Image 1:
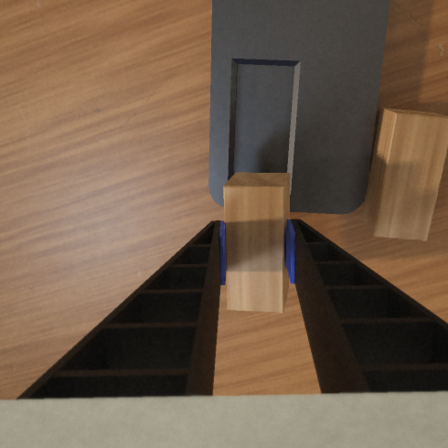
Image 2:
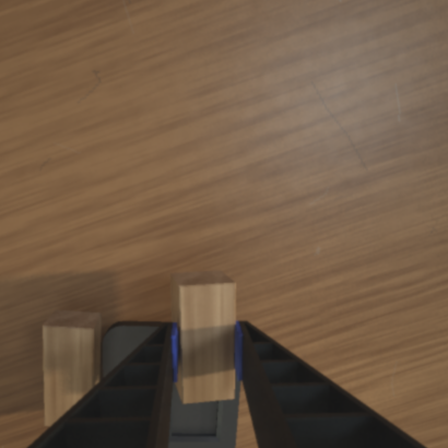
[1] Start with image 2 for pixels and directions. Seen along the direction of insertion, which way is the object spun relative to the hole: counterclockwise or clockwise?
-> It's spun counterclockwise.
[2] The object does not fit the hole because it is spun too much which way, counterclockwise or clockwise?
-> counterclockwise
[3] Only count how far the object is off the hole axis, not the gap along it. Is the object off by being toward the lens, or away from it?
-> Toward the lens, 38.0 mm.
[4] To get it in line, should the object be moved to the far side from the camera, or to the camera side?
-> To the far side from the camera, 38.0 mm.
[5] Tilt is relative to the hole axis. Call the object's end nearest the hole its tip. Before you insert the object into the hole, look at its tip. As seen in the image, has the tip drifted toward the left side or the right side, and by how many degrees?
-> The left side, 7 degrees
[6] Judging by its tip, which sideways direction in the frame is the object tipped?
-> Left
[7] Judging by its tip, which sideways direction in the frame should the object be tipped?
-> Right
